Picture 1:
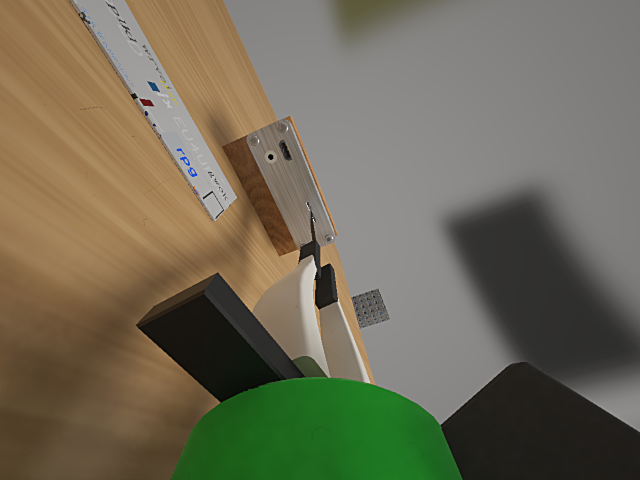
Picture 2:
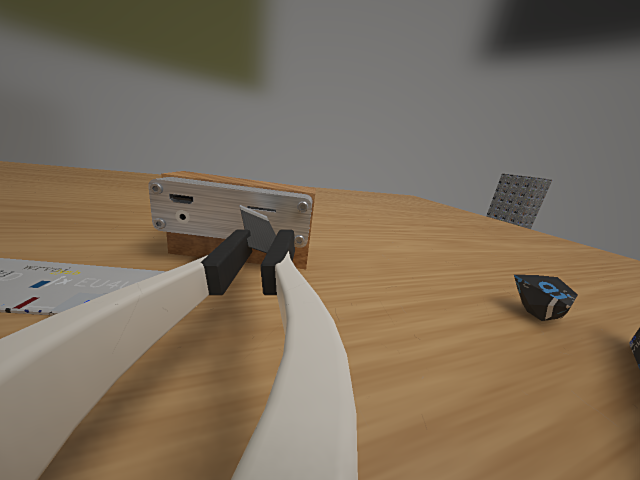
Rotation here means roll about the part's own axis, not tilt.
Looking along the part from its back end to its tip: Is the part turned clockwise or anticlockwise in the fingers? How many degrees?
clockwise, 31 degrees
